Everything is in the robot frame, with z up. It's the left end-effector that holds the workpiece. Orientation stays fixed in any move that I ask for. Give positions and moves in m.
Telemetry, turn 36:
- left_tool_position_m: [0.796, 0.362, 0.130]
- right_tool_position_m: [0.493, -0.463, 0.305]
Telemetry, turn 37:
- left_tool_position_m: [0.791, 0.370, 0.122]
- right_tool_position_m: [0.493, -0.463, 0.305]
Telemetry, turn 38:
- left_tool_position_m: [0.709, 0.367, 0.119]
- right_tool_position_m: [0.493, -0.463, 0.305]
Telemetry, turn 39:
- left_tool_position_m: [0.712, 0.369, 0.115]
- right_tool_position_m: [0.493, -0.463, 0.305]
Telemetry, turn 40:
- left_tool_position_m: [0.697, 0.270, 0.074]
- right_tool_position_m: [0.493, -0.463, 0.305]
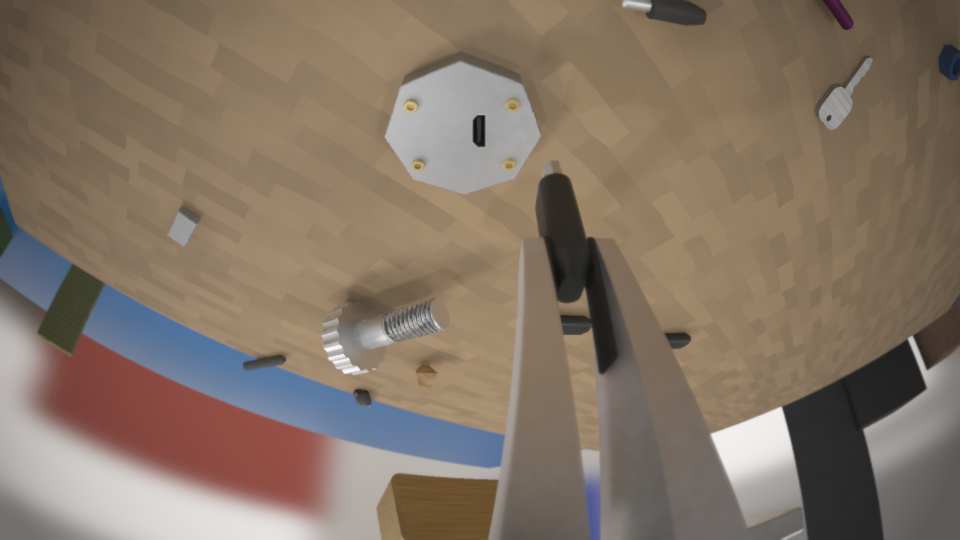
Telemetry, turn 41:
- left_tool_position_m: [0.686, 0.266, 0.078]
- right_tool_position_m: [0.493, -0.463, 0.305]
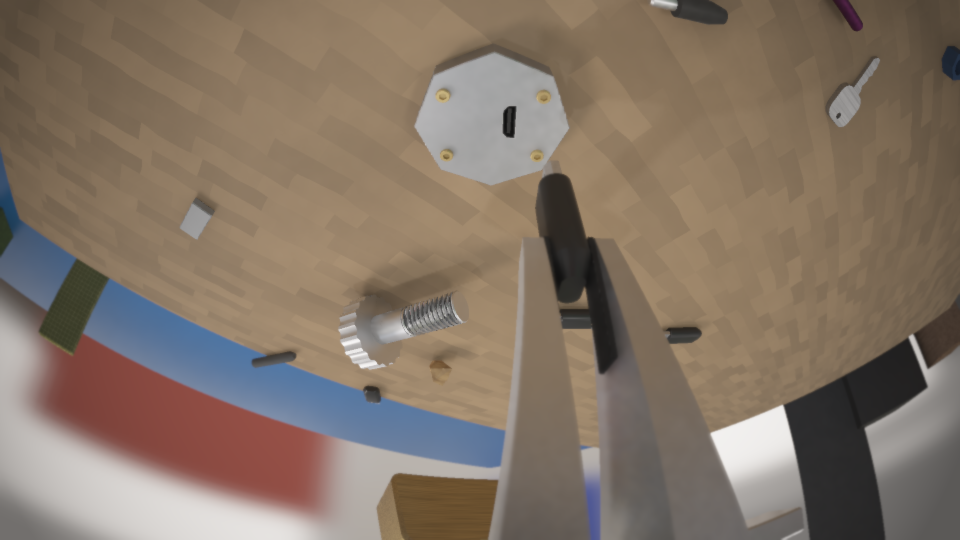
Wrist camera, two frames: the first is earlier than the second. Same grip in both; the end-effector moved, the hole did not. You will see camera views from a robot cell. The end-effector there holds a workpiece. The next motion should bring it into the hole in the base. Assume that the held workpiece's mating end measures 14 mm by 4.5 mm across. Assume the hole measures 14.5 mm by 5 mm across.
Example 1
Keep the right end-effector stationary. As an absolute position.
[0.493, -0.463, 0.305]

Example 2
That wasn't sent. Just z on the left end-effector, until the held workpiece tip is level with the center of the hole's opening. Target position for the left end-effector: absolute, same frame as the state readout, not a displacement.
[0.686, 0.266, 0.043]
